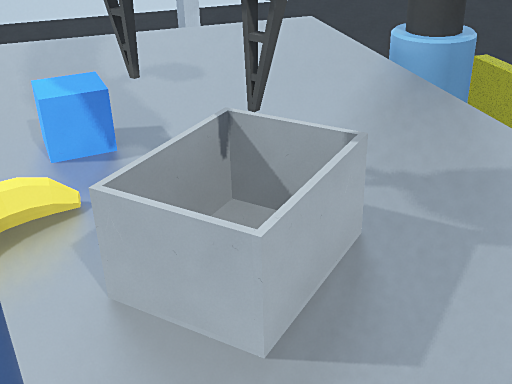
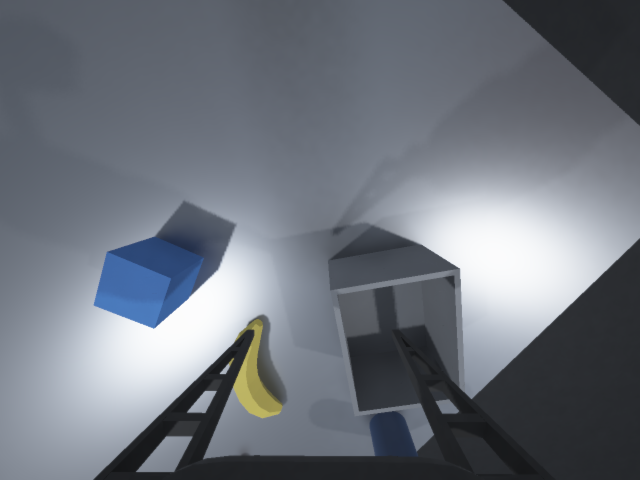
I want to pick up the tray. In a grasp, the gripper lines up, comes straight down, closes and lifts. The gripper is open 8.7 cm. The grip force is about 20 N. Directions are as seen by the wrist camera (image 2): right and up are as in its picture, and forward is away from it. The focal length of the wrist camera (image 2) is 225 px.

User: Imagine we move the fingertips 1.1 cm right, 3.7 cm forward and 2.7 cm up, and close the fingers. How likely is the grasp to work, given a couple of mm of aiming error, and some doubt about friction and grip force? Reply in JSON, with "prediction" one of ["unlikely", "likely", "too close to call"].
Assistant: {"prediction": "likely"}
